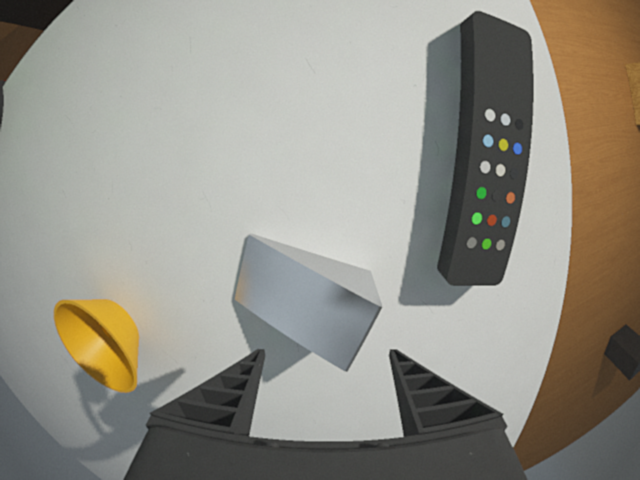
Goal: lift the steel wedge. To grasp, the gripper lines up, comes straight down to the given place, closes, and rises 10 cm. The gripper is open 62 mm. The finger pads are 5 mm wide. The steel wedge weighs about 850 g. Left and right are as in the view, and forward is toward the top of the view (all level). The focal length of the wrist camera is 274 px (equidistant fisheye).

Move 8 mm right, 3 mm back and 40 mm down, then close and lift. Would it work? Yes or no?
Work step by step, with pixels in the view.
Open fingertips: (290, 313) and (389, 313)
Their height above the table: 26 mm
Way in: clear.
The fingers overlap it by 19 mm from their tips.
They meet a corner or a slope.
That's too steep for friction to hold.
Answer: No
